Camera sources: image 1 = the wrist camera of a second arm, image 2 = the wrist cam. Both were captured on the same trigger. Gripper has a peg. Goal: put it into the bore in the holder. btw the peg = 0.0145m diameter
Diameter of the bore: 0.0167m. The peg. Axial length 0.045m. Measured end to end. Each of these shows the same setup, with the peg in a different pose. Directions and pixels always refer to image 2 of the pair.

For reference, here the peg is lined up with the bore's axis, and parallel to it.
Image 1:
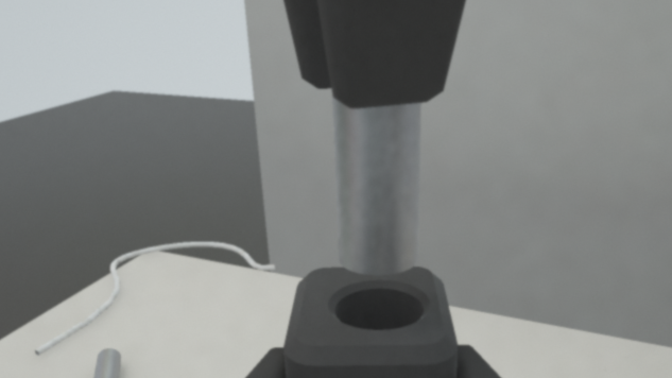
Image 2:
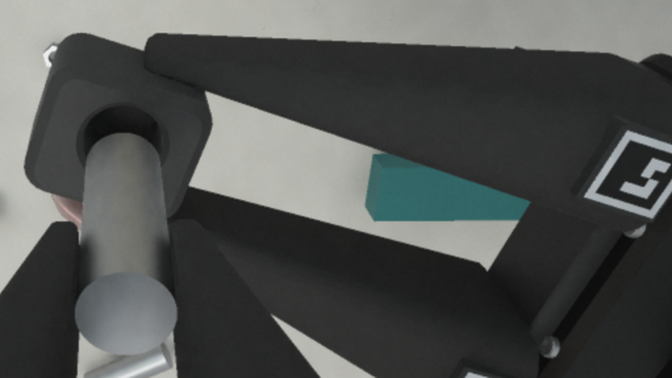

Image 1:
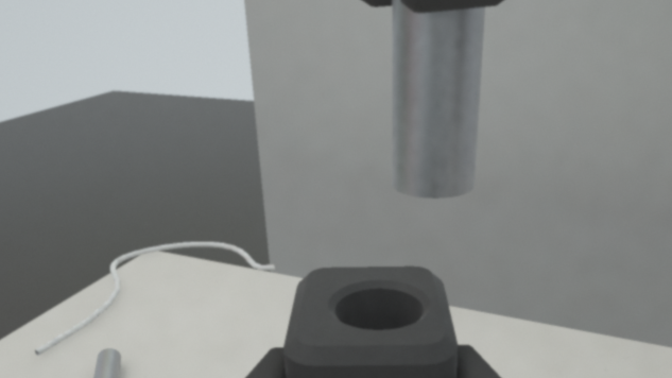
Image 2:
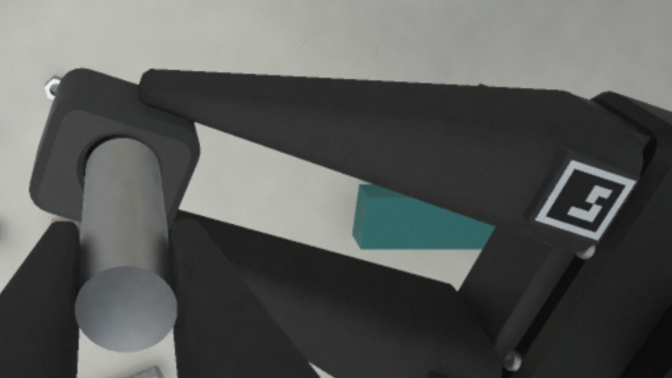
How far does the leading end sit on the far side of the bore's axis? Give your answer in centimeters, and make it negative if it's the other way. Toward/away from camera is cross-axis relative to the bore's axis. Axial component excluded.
-1.01
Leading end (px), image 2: (122, 172)
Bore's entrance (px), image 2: (119, 170)
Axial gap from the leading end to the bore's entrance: 2.23 cm

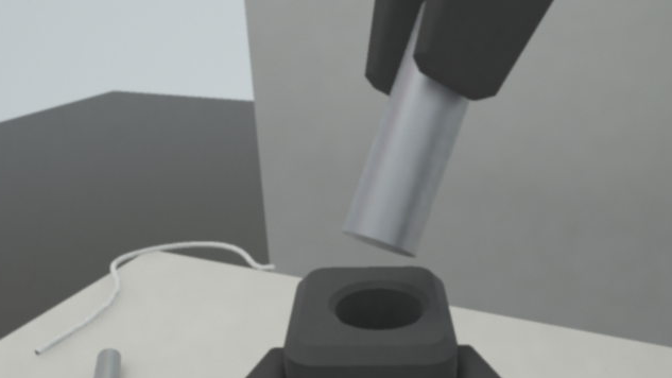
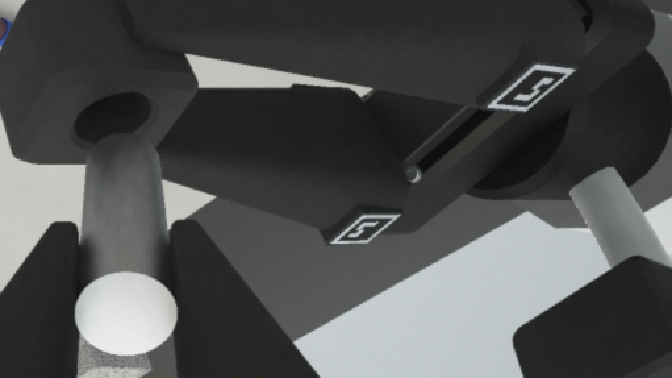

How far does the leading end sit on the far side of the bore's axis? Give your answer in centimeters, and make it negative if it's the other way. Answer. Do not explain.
-0.14
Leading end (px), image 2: (123, 166)
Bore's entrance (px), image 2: (115, 122)
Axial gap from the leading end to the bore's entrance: 1.11 cm

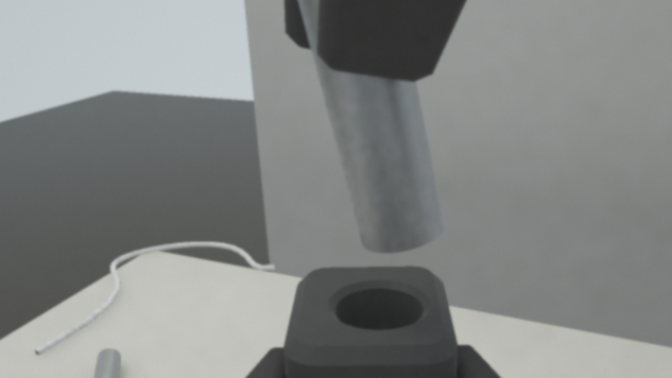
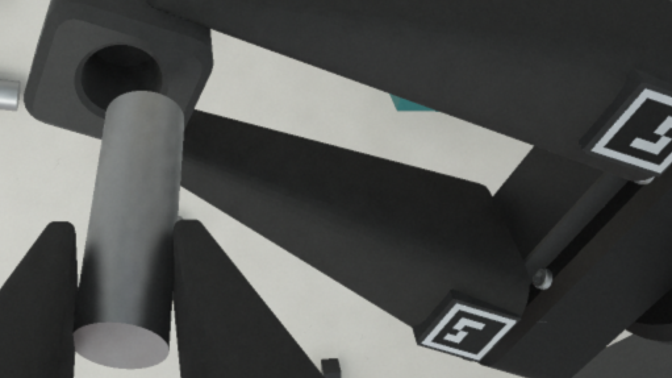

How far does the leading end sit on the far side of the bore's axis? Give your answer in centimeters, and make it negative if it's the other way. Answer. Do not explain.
-0.30
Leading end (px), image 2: (144, 118)
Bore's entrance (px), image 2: (121, 83)
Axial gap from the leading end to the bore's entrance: 1.58 cm

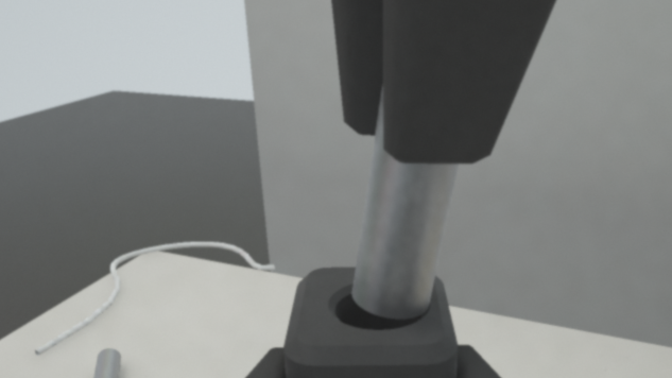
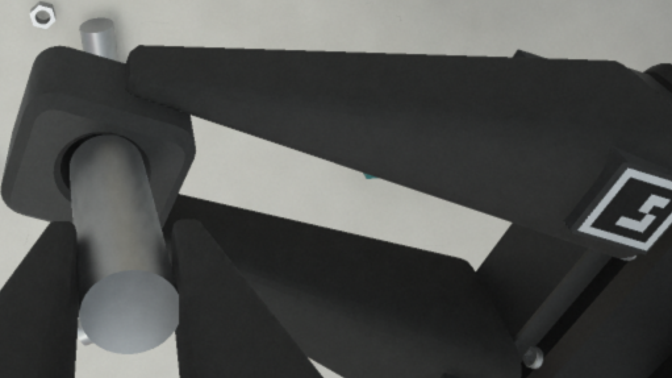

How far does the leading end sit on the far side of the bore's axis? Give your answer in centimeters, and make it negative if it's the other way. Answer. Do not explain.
-0.20
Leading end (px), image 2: (106, 168)
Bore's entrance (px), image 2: (102, 173)
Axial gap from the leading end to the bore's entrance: 0.13 cm
